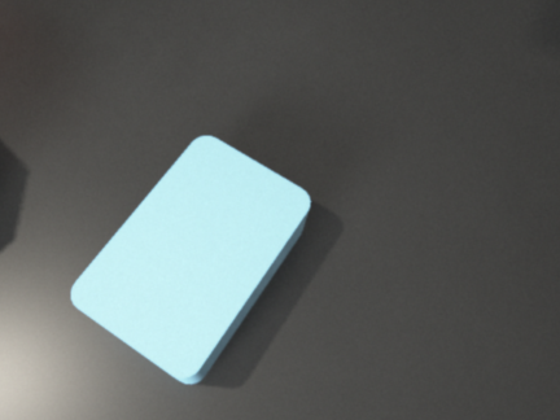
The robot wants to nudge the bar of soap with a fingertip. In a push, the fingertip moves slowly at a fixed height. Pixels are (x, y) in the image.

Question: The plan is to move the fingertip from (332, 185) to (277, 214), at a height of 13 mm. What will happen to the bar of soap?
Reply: It slides along with almost no turn.
